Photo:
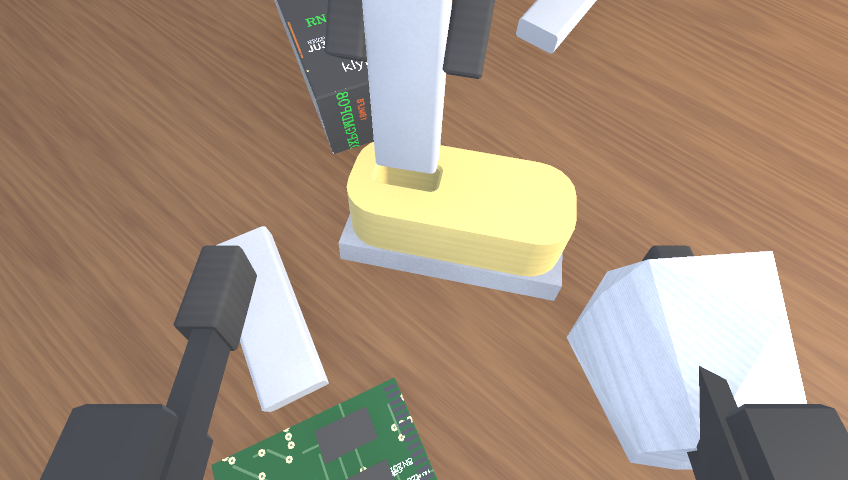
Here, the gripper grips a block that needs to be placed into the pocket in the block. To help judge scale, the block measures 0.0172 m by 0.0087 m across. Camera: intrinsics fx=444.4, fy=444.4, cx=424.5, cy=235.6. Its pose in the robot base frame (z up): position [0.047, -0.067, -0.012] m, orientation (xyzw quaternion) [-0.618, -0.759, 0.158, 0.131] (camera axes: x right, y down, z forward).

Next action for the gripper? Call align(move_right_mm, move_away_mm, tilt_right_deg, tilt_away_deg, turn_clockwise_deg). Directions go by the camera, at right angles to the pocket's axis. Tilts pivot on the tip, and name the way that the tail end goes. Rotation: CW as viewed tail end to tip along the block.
align(0.1, 0.2, 1, 2, 1)
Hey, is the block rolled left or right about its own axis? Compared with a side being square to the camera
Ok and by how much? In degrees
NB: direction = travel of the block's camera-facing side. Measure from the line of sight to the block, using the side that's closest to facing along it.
12° left
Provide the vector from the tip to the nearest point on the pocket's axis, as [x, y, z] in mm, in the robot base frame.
[-0.2, 0.0, 0.0]
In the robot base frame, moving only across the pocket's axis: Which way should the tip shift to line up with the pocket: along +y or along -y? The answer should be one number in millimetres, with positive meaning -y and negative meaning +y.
0
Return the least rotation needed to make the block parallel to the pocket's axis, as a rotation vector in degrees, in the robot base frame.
[-1, -2, 0]
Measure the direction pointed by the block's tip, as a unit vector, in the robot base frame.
[0.19, 0.01, -0.98]
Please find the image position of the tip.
(407, 158)
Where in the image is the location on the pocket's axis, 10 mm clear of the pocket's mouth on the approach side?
(408, 147)
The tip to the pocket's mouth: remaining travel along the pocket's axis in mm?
6 mm
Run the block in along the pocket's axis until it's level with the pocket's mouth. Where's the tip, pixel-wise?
(407, 173)
